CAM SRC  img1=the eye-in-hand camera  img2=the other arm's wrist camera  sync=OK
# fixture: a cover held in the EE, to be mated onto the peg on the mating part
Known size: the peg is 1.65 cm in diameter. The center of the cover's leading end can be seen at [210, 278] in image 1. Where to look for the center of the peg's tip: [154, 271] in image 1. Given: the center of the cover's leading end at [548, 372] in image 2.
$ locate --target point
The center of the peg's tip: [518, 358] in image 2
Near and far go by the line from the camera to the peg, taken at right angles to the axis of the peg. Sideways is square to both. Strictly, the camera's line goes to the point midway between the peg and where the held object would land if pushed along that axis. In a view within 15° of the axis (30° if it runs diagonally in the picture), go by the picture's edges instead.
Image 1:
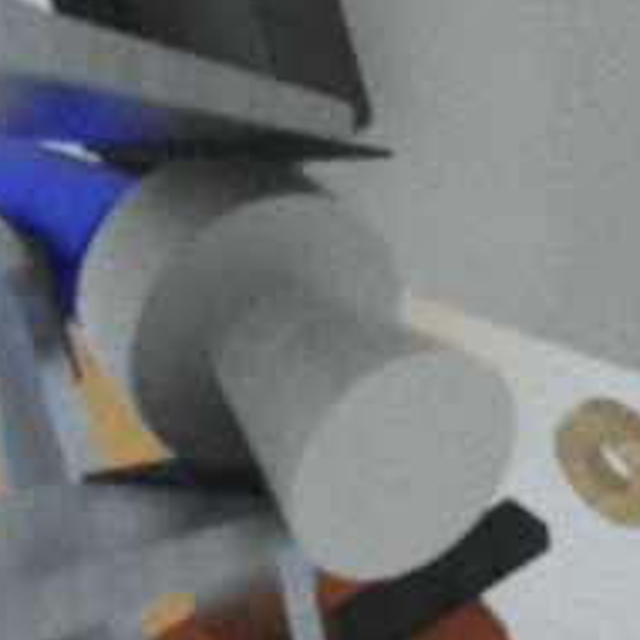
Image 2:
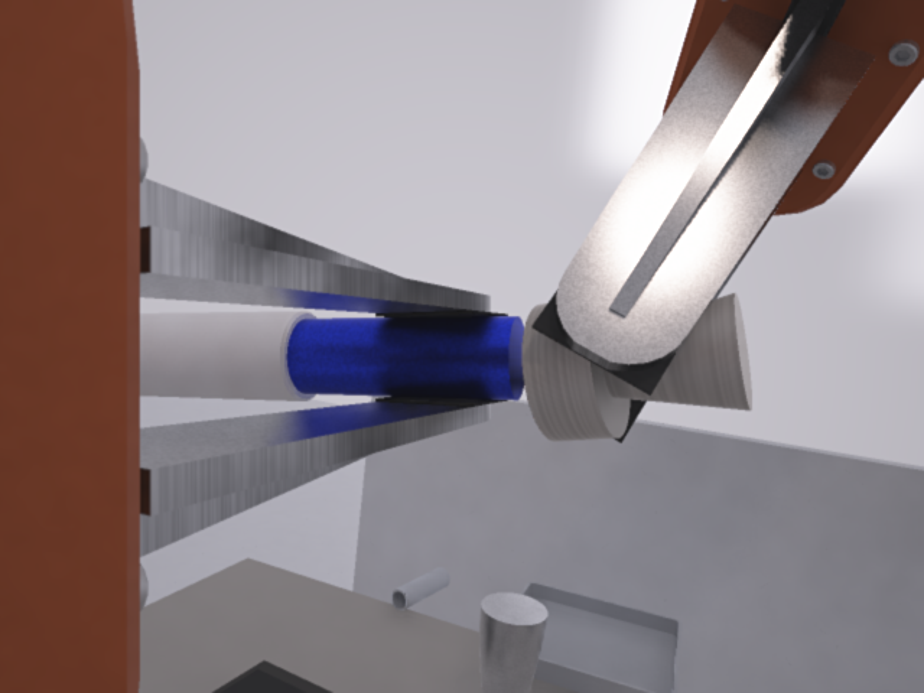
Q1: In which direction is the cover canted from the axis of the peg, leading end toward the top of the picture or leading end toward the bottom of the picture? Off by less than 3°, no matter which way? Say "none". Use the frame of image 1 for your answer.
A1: up
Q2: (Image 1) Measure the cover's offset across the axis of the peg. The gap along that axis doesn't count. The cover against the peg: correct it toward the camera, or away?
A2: toward the camera
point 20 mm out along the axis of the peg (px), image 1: [264, 319]
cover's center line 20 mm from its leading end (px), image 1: [313, 377]
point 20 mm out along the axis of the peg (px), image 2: [623, 359]
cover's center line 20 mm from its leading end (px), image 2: [654, 360]
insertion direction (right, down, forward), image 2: [-0.95, 0.00, 0.30]
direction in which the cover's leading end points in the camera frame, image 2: [-0.88, 0.12, 0.46]
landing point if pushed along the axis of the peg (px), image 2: [517, 371]
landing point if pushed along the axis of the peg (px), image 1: [179, 265]
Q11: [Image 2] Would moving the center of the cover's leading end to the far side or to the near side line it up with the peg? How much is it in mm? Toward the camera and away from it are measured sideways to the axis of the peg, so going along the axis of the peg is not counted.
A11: far side, 0.5 mm
